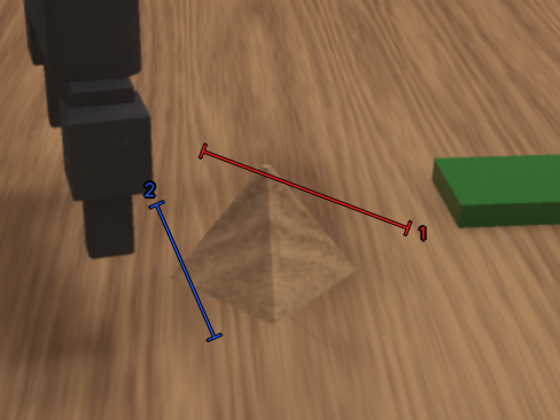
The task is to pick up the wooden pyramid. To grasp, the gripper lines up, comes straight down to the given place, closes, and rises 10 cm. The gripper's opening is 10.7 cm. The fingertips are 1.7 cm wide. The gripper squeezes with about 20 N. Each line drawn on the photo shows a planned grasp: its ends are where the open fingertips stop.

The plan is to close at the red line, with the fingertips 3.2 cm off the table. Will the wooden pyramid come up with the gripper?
No
